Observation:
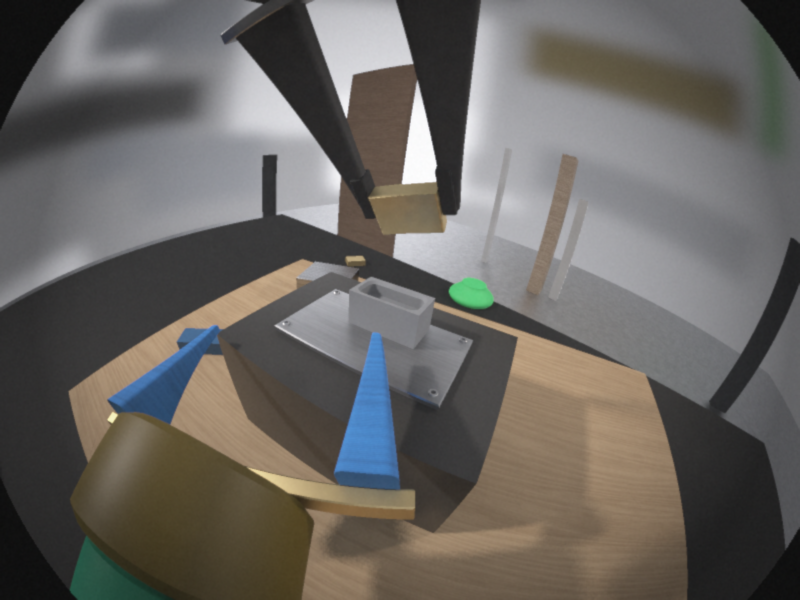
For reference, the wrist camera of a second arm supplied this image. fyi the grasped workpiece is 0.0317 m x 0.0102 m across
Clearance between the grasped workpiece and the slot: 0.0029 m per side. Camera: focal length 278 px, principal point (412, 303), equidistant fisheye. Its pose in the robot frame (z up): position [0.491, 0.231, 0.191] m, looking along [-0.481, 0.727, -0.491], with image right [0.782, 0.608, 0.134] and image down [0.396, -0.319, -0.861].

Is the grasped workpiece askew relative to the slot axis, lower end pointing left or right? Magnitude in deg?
right, 19 degrees
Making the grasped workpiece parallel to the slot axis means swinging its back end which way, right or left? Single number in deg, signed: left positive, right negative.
-19
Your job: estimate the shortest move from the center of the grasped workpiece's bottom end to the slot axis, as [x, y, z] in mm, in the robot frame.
[-11.2, 3.3, 0.0]
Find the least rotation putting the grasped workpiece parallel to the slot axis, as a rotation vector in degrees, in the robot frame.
[-31, 1, 0]
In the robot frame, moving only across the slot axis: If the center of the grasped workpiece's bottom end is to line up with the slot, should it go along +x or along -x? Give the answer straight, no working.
-x
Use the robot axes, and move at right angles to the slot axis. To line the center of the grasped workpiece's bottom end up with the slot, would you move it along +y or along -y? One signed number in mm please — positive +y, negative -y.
3.3
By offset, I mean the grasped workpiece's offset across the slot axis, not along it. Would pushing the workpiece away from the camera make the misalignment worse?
No
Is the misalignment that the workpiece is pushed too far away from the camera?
No
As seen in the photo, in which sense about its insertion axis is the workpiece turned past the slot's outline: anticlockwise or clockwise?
anticlockwise
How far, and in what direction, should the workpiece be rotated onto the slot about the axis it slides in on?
11 degrees clockwise
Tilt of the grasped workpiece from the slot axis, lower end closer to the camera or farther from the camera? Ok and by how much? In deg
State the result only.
farther, 25 degrees
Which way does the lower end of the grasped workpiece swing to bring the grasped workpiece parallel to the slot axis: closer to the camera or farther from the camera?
closer
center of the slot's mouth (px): (392, 294)
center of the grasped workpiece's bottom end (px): (414, 227)
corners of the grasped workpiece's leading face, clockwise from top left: (387, 222), (447, 220), (444, 233), (381, 234)
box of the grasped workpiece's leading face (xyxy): [381, 220, 447, 234]
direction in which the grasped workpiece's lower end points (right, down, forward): [0.22, 0.58, 0.79]
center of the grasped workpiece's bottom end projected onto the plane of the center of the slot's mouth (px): (403, 303)
